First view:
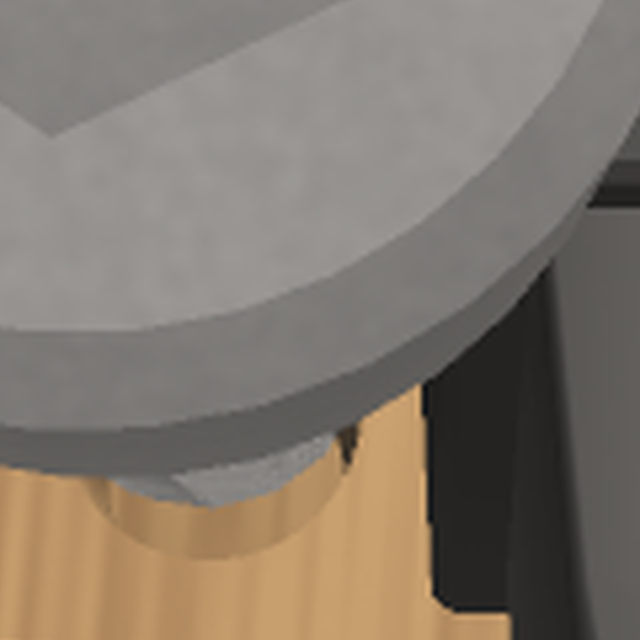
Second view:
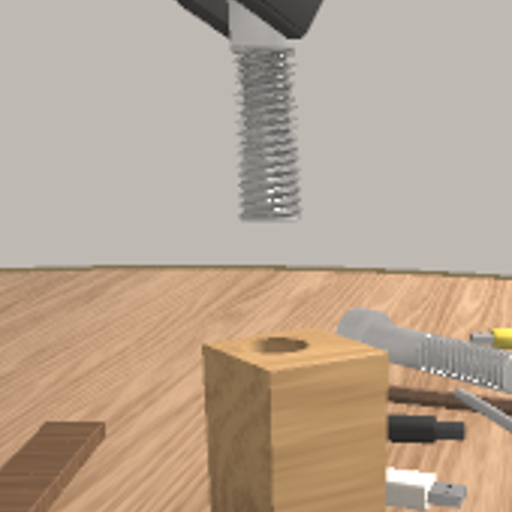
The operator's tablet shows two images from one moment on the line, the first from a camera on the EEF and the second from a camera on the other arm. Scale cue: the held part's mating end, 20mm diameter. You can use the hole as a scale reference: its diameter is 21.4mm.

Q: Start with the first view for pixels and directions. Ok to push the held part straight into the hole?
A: Yes. It's lined up and straight, so push it straight in.
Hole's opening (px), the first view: x=210, y=405
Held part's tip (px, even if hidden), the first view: x=200, y=335
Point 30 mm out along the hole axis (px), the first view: x=199, y=351
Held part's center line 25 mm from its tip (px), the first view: x=187, y=270
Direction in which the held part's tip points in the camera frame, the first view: [-0.01, 0.27, 0.96]
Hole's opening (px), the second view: x=275, y=345
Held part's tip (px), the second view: x=270, y=219
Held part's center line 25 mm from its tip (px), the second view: x=267, y=139
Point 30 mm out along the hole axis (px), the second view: x=272, y=252
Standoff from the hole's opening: 40.5 mm
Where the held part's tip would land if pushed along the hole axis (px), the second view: x=274, y=345
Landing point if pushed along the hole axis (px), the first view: x=215, y=411

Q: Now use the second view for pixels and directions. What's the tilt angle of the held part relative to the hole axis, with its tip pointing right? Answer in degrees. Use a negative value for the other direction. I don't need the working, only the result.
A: 0
